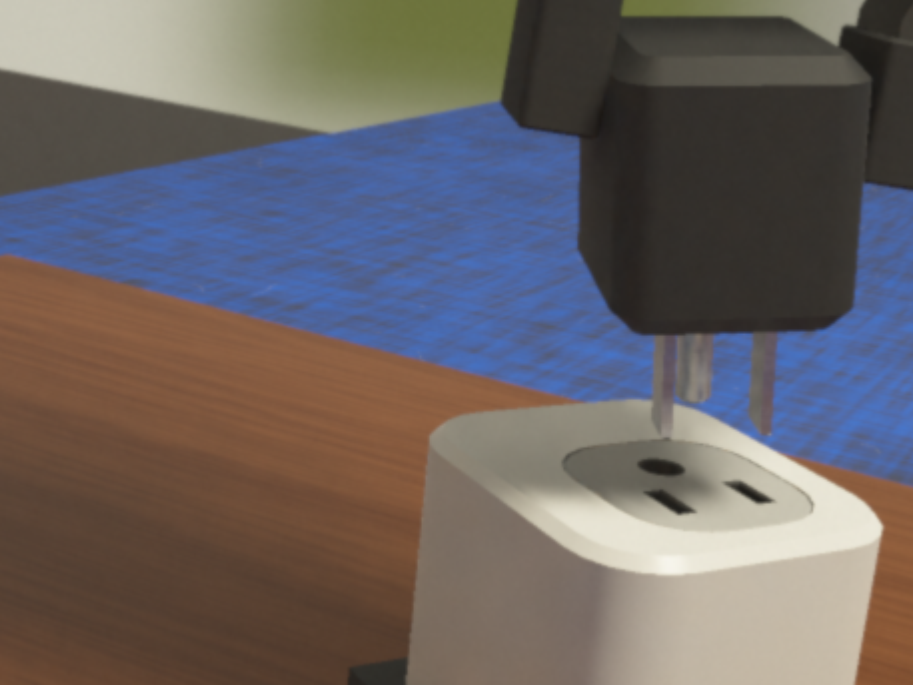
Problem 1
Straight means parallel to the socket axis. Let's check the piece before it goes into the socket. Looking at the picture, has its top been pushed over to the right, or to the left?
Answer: Left
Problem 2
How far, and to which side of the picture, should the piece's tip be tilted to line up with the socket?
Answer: 5° to the left
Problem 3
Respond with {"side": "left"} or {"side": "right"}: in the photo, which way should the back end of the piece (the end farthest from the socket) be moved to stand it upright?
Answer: {"side": "right"}
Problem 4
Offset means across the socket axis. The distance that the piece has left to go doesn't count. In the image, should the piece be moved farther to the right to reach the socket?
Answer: No
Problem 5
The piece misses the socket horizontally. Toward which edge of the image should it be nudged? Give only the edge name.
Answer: left
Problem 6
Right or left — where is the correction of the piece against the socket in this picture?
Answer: Left
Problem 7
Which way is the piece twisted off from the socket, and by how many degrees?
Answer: Clockwise, 24°
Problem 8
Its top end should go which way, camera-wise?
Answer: Away from the camera.
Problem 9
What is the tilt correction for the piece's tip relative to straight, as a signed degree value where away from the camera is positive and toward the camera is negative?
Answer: -4°
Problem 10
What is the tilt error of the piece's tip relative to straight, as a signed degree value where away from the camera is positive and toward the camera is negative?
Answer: +4°
